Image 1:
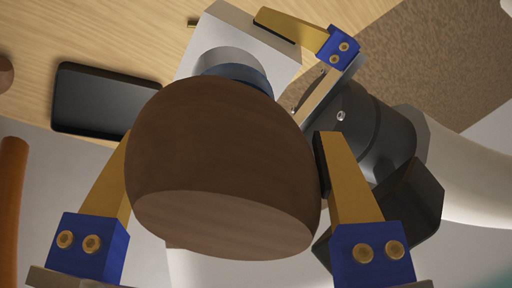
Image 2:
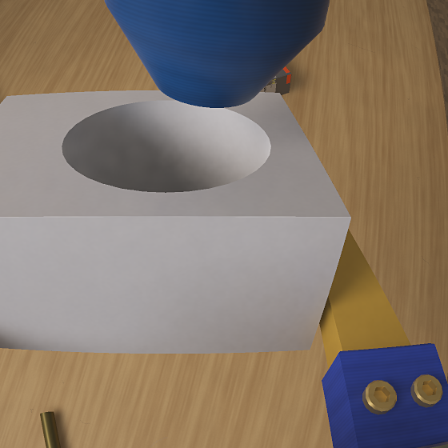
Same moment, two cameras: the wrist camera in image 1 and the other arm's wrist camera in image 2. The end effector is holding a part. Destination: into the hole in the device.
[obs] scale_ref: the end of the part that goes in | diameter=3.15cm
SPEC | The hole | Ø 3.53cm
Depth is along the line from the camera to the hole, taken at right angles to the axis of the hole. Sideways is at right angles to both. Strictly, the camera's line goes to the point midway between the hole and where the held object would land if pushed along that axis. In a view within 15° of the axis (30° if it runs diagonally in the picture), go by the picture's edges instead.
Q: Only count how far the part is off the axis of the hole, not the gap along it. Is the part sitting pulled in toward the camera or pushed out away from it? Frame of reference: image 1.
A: Pulled in toward the camera, 6 mm.
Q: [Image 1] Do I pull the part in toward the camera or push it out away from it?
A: Push it out away from the camera, 6 mm.
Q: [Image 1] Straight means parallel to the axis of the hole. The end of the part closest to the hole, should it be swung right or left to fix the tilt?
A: It should be swung right.
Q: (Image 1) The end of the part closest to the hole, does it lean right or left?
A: It leans left.
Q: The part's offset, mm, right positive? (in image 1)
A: 2 mm
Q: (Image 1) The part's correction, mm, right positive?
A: -2 mm
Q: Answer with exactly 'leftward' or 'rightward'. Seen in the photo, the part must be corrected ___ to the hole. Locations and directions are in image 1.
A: leftward
